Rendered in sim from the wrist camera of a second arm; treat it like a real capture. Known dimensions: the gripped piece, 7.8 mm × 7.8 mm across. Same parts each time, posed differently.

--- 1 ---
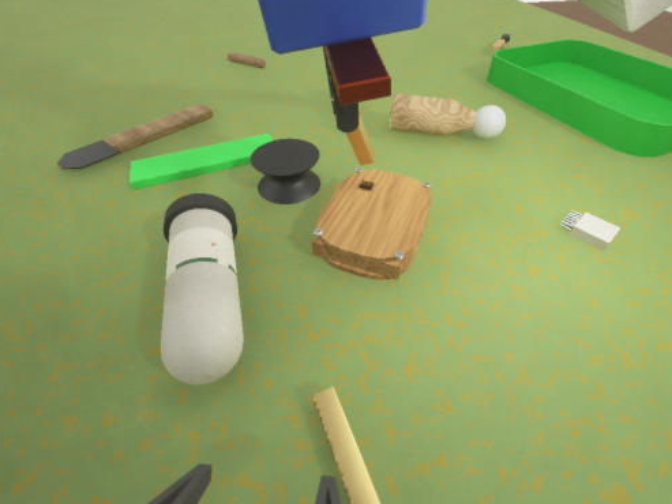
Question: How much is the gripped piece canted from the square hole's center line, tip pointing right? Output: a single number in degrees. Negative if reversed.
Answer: 20
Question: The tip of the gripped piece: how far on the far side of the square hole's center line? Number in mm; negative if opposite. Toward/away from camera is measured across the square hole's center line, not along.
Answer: 5.1
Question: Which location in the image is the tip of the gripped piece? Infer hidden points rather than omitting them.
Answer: [367, 159]

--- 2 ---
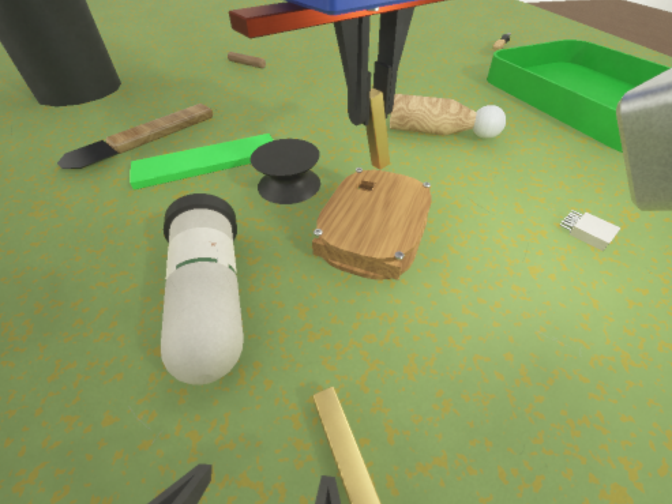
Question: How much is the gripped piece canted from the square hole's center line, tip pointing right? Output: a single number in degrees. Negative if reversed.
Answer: 10
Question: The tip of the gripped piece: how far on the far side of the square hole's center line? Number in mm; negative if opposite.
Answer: 8.9
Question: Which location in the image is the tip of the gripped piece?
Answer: [380, 164]

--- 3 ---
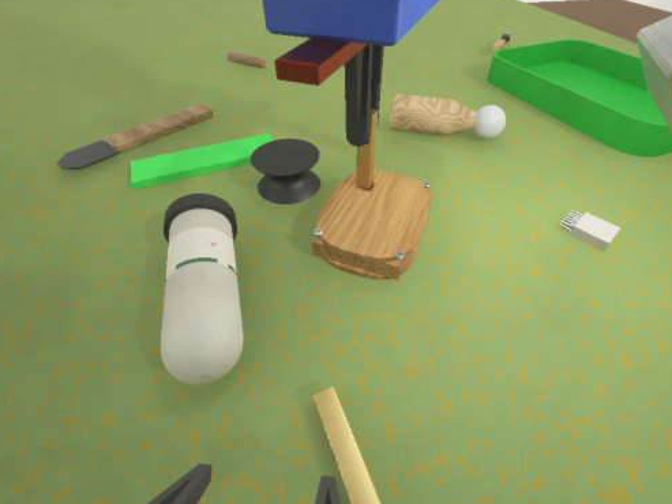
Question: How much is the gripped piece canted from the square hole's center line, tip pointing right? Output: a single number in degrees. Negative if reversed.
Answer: 0
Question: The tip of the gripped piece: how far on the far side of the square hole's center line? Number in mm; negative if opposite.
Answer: 0.0
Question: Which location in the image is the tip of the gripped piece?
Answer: [364, 183]

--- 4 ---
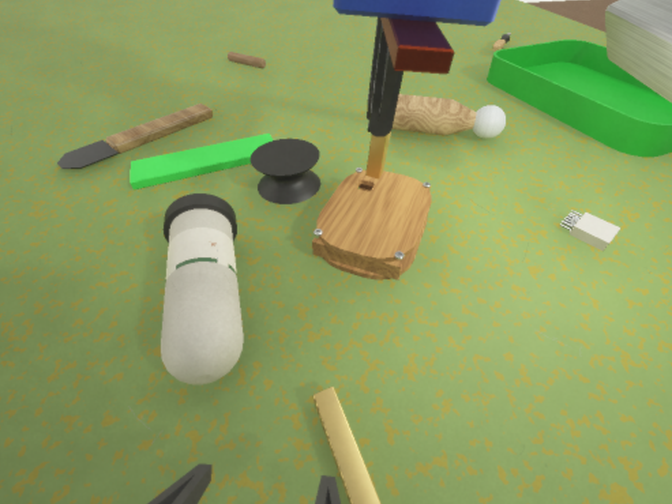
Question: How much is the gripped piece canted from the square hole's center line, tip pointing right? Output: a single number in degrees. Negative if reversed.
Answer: -5
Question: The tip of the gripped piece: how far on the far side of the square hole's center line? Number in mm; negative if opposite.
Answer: -3.9
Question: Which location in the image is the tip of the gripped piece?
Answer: [374, 173]

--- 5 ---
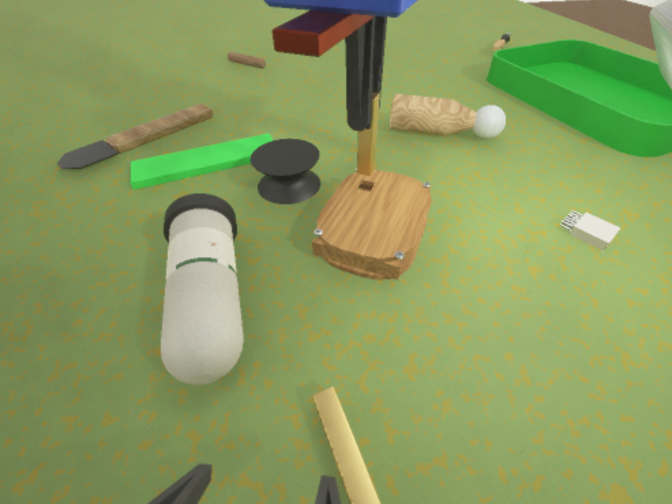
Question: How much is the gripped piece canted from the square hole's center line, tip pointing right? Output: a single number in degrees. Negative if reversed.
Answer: 0
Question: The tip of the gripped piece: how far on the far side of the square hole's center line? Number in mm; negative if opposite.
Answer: 0.0
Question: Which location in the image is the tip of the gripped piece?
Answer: [365, 171]

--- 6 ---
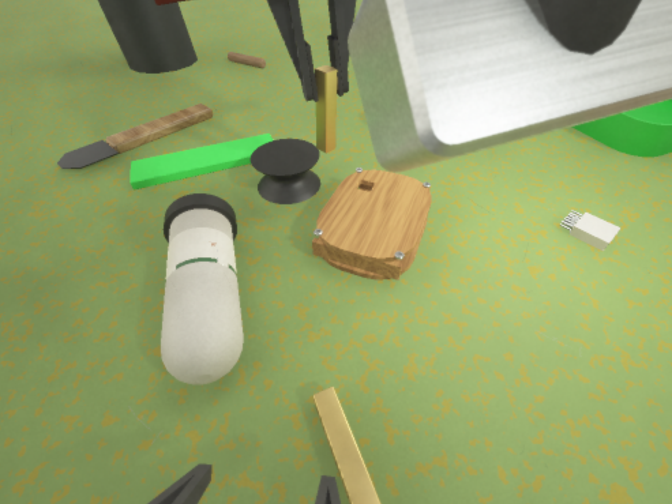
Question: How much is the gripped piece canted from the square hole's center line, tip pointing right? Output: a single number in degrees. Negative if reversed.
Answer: -2
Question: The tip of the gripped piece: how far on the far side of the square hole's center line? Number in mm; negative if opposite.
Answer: 10.1
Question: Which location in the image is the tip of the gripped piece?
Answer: [326, 148]
